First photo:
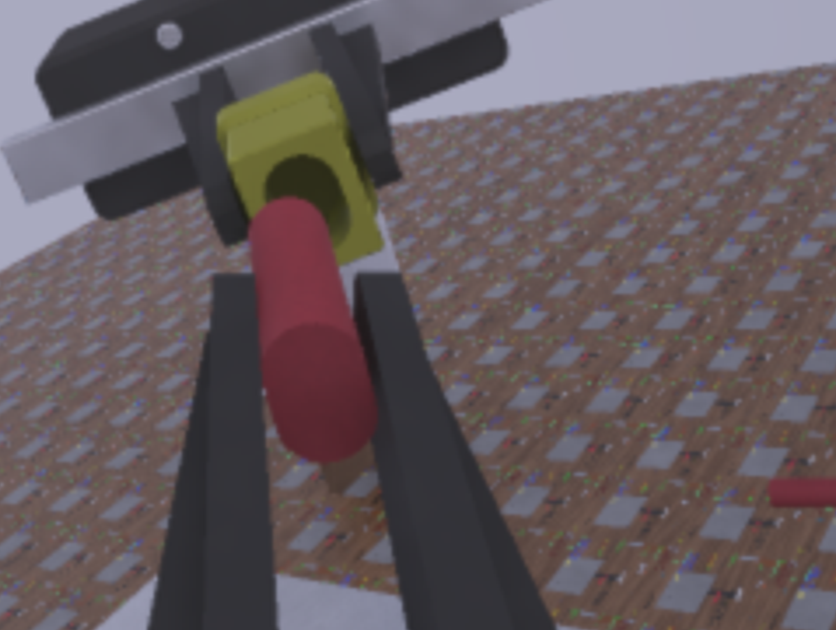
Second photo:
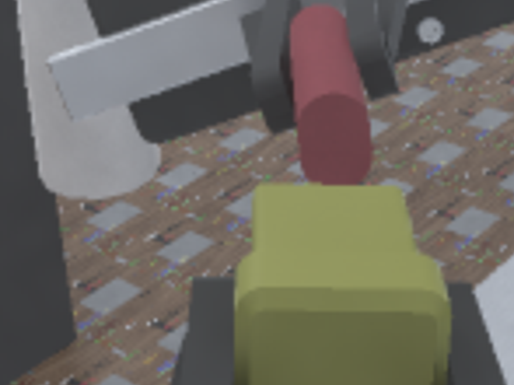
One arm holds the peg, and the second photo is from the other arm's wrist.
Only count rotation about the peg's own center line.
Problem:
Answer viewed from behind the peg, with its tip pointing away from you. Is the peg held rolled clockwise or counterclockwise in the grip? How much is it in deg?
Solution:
Counterclockwise, 15.3°
